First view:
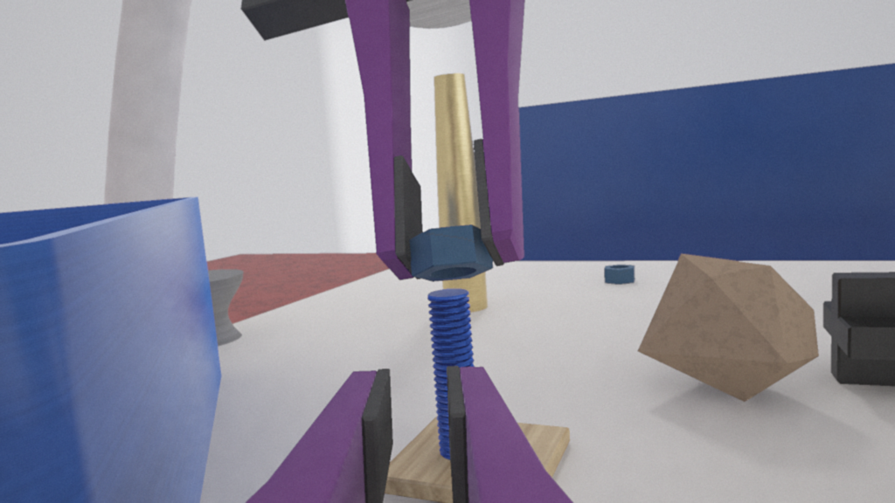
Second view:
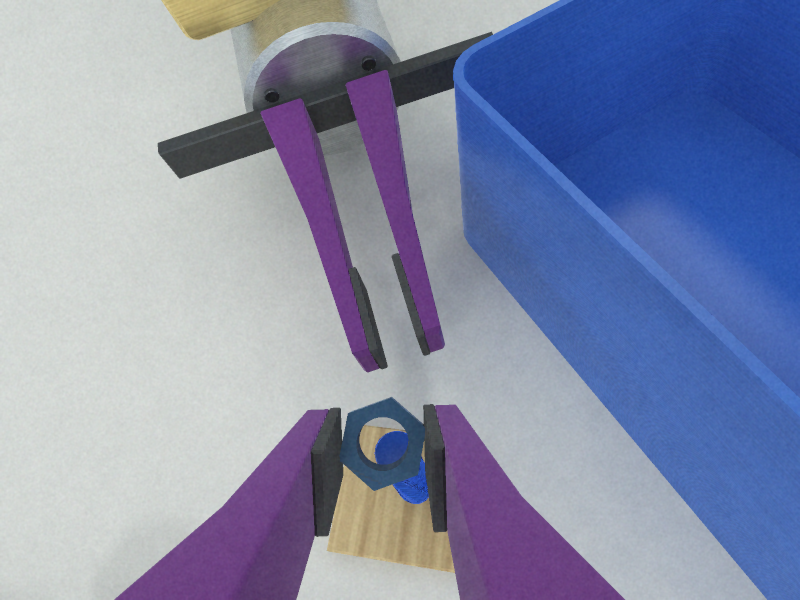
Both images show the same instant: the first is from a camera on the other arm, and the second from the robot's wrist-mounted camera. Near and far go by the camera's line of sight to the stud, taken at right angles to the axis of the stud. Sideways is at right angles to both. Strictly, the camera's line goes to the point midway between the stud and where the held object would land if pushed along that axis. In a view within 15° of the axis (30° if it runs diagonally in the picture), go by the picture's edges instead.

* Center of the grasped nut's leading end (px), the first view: [453, 272]
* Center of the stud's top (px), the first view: [448, 292]
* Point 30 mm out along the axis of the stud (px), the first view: [437, 160]
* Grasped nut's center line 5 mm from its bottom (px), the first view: [450, 251]
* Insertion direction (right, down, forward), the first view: [0.08, 0.99, 0.14]
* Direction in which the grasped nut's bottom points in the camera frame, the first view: [0.11, 0.96, -0.25]
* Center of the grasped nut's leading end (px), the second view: [383, 439]
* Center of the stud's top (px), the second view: [395, 452]
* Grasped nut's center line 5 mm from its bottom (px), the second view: [383, 442]
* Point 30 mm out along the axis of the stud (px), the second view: [371, 409]
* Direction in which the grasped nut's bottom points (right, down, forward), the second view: [0.00, 0.13, 0.99]
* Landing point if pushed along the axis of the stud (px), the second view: [387, 445]
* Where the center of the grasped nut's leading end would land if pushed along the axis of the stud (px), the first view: [454, 293]
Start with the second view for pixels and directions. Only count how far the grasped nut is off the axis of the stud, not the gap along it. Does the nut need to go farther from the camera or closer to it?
Closer to the camera, by 2.3 mm.
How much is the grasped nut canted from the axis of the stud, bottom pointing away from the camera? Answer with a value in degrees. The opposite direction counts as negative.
22
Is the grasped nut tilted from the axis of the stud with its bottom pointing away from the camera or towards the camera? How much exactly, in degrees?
22 degrees away
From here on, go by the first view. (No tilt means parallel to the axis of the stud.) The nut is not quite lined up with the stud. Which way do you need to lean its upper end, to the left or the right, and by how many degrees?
To the right, 2°
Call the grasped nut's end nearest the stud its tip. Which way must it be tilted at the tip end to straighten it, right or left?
left
